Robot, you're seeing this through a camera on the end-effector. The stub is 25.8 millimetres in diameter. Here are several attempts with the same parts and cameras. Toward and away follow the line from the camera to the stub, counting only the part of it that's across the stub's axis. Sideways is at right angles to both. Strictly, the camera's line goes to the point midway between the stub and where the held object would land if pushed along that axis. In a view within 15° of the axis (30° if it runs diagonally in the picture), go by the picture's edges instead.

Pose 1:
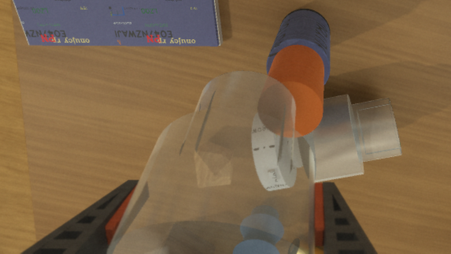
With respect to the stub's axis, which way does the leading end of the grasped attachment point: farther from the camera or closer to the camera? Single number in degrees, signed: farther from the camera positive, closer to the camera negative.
-12

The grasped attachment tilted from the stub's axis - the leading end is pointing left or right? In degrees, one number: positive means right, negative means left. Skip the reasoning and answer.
-6

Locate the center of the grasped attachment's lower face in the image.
[248, 106]

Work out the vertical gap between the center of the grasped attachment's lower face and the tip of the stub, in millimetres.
4.6 mm

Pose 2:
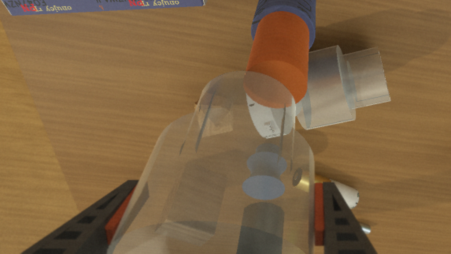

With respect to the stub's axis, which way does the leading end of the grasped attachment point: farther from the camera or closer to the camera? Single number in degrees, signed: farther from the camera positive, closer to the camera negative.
0

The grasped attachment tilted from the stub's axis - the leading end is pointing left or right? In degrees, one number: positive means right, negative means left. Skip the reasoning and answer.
-1

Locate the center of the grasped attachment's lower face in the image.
[248, 106]

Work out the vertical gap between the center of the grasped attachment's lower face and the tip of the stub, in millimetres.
11.7 mm

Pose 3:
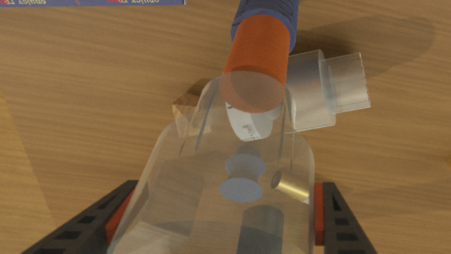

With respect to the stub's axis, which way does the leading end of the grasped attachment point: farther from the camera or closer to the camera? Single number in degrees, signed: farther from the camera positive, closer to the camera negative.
0

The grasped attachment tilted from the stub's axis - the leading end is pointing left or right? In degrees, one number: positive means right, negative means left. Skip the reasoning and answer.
0

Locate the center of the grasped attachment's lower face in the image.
[248, 106]

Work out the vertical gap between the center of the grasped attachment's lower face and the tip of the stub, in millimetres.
9.0 mm

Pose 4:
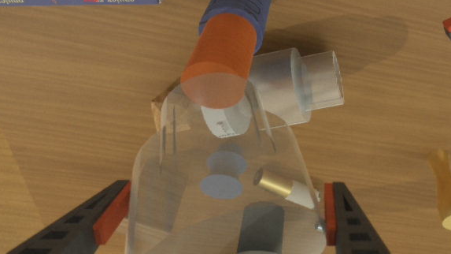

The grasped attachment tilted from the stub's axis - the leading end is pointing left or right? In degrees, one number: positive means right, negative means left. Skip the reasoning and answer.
-17

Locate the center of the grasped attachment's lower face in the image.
[213, 109]

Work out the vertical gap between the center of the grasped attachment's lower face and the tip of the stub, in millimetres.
14.9 mm

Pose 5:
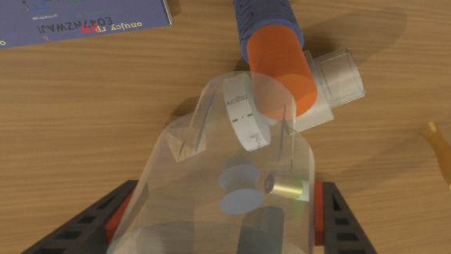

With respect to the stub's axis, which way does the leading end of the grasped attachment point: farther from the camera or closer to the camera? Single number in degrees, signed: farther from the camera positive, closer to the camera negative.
2

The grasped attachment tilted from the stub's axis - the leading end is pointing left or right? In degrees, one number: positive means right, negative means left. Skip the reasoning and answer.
14

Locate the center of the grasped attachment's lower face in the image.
[248, 106]

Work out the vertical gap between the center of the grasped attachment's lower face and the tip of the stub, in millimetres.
7.7 mm
